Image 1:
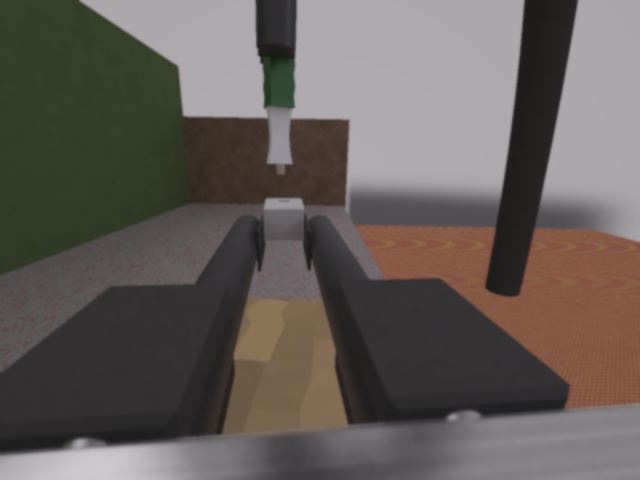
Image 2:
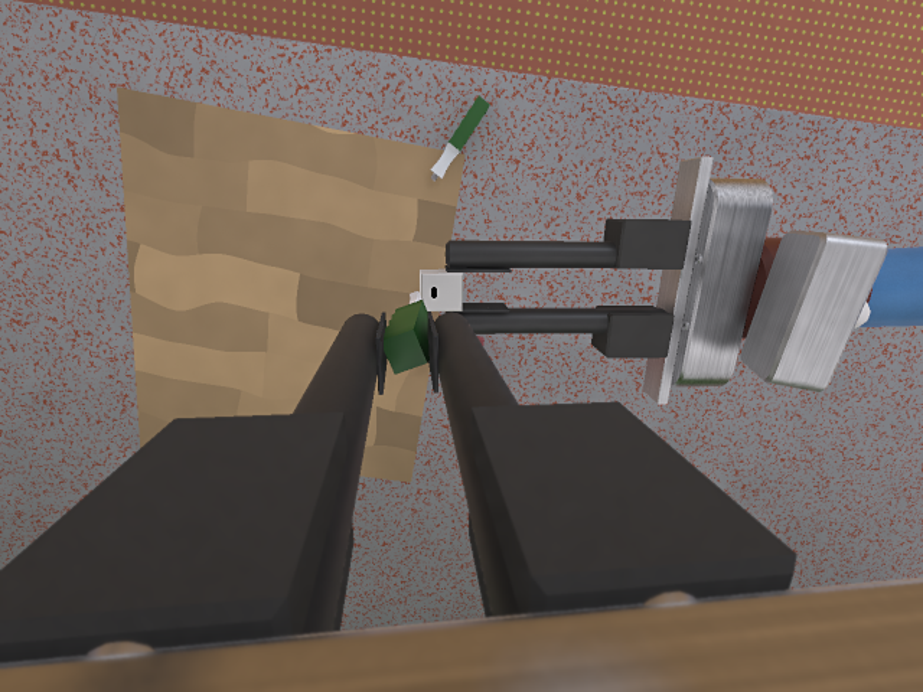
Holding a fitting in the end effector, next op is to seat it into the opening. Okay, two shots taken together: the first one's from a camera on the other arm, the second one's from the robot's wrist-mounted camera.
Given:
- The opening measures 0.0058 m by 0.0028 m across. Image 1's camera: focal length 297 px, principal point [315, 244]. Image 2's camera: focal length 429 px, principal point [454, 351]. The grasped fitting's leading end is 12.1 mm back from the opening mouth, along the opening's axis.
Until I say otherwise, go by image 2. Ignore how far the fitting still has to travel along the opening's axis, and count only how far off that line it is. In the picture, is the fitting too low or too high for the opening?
It's too low in the picture.
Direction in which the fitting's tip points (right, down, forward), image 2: [-0.01, -0.31, 0.95]
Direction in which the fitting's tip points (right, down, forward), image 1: [-0.02, 0.97, 0.26]

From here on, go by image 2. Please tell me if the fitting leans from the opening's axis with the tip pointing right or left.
Right

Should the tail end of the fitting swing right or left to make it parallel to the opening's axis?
Right
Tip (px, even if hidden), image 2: [419, 302]
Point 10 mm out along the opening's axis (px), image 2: [435, 296]

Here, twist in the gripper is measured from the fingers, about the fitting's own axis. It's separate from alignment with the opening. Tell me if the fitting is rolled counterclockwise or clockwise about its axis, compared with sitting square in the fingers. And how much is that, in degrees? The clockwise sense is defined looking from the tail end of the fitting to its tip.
Can't tell exactly from this view: somewhere between 4° counterclockwise and 37° counterclockwise. A closer look or another angle would help.

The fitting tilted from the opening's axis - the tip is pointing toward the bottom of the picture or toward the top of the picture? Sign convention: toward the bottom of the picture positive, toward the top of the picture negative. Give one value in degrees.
0
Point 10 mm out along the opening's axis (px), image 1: [284, 180]
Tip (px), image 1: [279, 174]

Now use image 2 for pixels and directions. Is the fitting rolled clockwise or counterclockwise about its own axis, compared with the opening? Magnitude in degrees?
Unclear from this view: probably between 17° counterclockwise and 49° counterclockwise. I'd look again from closer, or from another side.
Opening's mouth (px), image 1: [284, 200]
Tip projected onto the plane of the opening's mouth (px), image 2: [418, 297]
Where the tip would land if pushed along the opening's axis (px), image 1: [280, 197]
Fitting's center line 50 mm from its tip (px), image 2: [410, 331]

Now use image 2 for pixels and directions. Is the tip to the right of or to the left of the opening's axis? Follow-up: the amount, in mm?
Left, 7.4 mm

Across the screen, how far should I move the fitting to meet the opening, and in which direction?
7.4 mm to the right
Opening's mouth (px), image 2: [434, 292]
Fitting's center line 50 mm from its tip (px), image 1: [278, 64]
